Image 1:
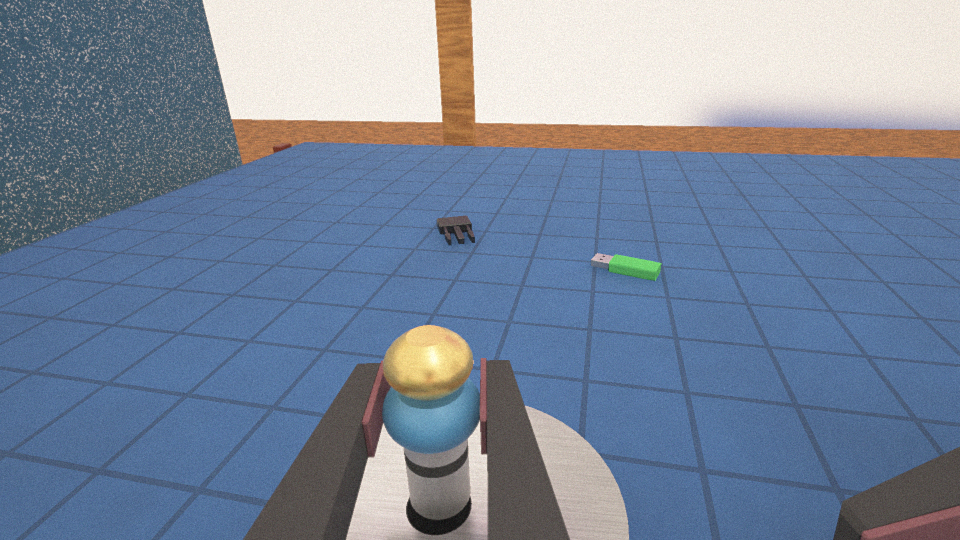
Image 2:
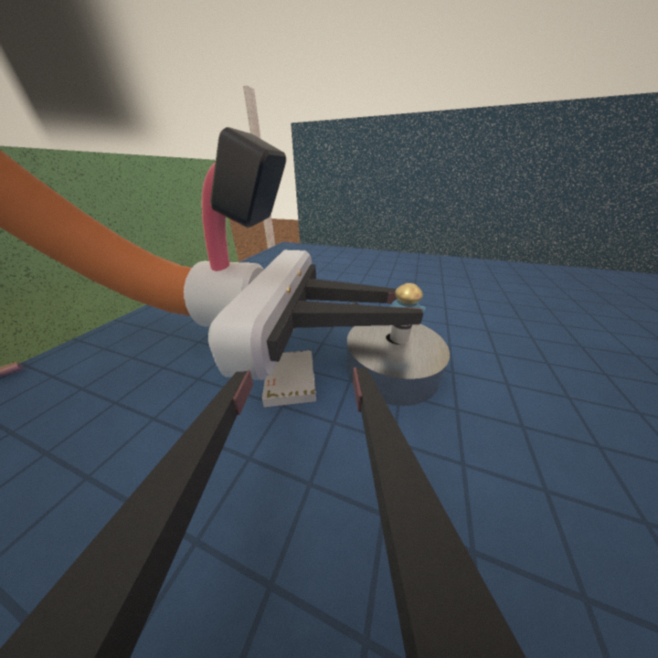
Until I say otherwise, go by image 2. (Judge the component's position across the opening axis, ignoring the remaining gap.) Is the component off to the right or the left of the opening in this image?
The right
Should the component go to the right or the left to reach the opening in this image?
The left
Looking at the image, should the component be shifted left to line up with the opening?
Yes
